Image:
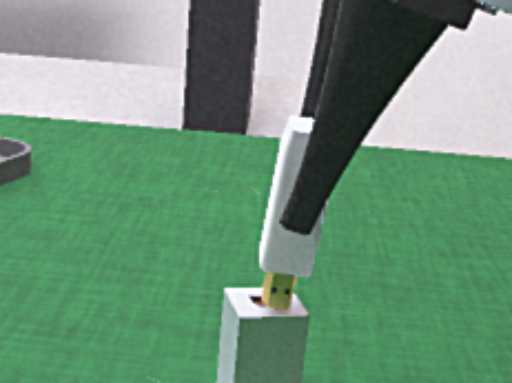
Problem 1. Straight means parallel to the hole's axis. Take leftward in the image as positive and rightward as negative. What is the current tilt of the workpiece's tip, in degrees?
5°

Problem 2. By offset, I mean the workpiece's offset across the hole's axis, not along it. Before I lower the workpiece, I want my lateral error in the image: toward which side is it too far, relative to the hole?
The right.

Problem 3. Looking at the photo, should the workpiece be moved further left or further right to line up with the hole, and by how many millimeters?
Further left, 3 mm
